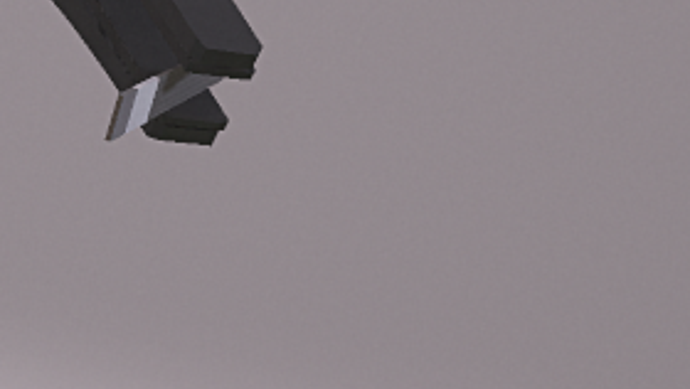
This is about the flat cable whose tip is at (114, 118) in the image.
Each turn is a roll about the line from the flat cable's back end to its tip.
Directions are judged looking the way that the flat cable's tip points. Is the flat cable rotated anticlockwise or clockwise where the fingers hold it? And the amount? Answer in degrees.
9° clockwise

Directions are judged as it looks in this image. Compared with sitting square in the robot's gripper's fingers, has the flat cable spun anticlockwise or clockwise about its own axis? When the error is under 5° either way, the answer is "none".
anticlockwise
